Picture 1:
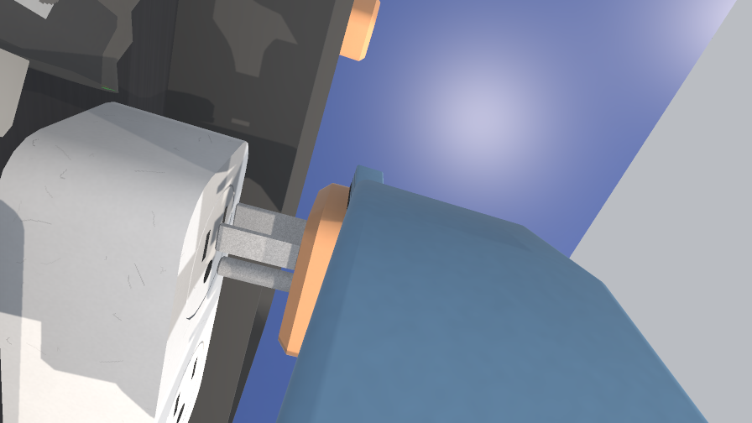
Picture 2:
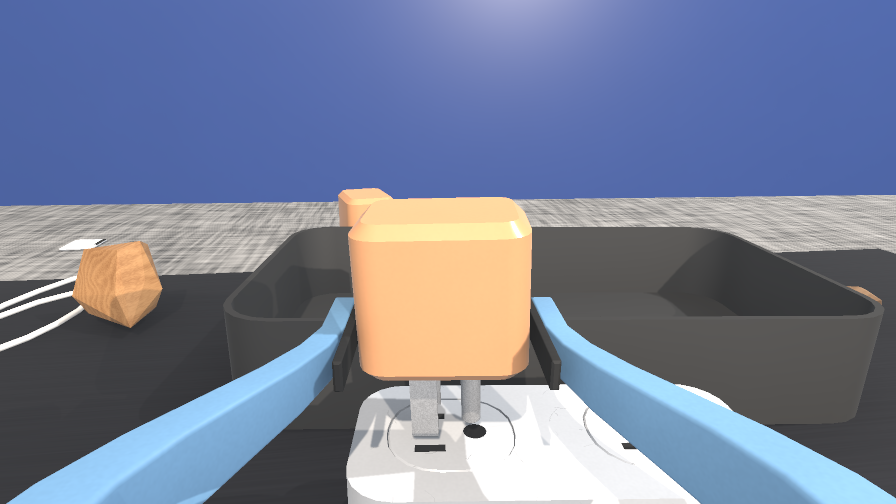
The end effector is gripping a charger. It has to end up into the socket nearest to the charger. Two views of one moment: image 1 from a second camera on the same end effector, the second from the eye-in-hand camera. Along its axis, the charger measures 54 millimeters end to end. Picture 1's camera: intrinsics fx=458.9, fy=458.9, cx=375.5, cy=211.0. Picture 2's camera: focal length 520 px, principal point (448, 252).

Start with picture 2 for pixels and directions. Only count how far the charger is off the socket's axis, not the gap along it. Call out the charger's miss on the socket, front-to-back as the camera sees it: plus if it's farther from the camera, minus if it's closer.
+3 mm
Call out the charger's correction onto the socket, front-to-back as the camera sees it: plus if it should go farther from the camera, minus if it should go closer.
-3 mm
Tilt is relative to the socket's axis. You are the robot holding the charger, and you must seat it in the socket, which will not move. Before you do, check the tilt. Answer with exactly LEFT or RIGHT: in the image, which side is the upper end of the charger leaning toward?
LEFT
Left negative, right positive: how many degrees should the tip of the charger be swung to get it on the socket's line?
-2°
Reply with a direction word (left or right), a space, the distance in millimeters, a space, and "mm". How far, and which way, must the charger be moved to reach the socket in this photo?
right 1 mm
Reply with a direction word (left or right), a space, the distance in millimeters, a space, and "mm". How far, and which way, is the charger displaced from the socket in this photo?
left 1 mm
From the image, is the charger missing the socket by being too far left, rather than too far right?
Yes
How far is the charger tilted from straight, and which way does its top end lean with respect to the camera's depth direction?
2 degrees, top end toward the camera
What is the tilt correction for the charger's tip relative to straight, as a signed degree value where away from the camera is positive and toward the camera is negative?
-2°
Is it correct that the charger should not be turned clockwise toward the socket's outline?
Yes
